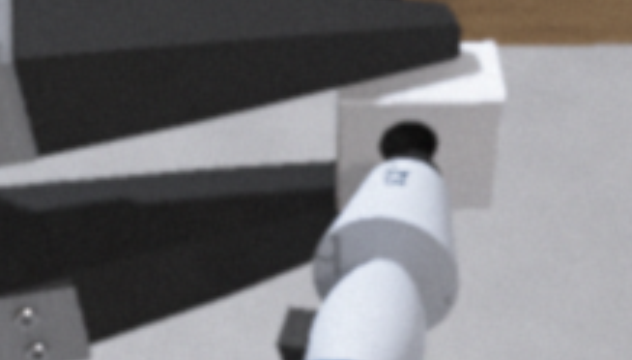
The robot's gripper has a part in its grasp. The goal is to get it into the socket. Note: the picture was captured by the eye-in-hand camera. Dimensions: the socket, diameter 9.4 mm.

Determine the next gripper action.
Swing the part's rear end 10.9 degrees right and 7.8 degrees away from the camera, pivoting on its tip. Shift the part 3.6 mm away from the camera. Then slide it straight in.
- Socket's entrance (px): (408, 145)
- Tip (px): (413, 171)
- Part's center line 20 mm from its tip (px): (393, 246)
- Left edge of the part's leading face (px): (391, 171)
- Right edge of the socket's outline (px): (438, 141)
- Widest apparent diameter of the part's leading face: 45 px
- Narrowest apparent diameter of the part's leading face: 39 px
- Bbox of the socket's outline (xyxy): [378, 120, 438, 169]
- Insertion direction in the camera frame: [-0.01, -0.71, 0.70]
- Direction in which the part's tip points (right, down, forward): [0.20, -0.62, 0.76]
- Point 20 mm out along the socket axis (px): (417, 227)
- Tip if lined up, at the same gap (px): (413, 190)
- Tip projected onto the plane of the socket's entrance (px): (409, 126)
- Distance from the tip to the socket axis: 3.6 mm
